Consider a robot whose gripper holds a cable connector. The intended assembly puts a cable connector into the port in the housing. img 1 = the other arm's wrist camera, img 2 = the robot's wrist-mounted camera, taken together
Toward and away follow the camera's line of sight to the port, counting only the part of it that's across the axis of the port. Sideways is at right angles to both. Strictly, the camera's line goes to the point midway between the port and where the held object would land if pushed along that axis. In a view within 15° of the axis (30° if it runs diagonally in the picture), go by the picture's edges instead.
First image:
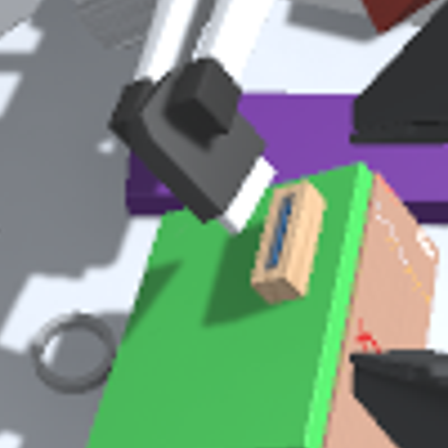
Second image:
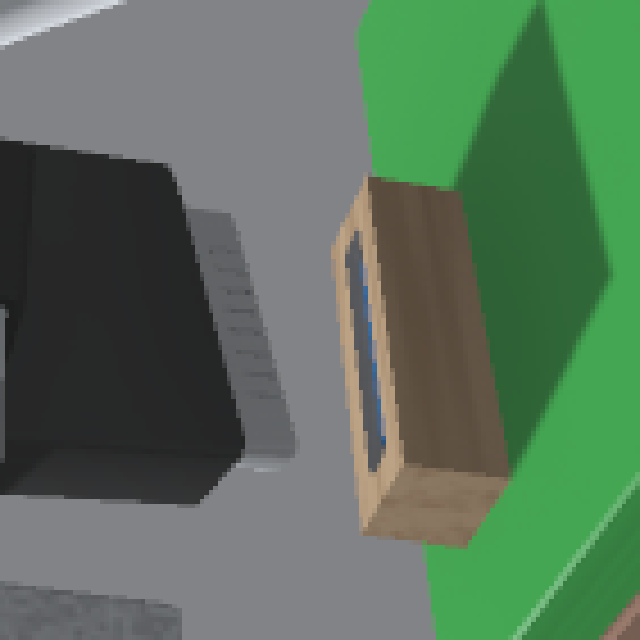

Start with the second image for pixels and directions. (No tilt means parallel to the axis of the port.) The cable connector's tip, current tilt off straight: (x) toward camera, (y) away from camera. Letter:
y
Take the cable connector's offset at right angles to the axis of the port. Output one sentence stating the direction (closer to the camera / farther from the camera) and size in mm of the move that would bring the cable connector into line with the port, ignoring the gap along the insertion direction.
Move it 2.3 mm farther from the camera.
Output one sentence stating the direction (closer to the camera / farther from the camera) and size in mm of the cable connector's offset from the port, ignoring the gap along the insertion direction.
The cable connector is 2.3 mm closer to the camera.
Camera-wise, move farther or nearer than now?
Farther
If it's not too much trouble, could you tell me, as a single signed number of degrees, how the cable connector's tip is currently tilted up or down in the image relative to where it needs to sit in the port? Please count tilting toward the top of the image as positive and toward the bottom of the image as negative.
+2°
